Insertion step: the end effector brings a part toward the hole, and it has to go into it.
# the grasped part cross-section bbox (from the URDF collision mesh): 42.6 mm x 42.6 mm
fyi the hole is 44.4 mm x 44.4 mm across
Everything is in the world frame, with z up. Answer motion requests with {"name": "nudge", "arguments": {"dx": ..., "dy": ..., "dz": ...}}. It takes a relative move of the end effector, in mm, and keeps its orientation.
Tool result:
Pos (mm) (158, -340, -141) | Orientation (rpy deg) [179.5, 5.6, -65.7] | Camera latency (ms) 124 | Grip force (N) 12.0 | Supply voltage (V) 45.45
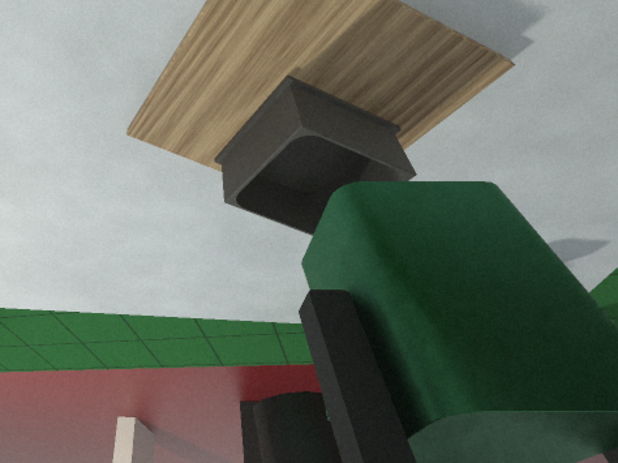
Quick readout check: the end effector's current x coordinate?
158

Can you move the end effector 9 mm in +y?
{"name": "nudge", "arguments": {"dx": 0, "dy": 9, "dz": 0}}

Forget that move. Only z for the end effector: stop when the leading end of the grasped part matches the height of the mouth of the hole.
{"name": "nudge", "arguments": {"dx": 0, "dy": 0, "dz": -28}}
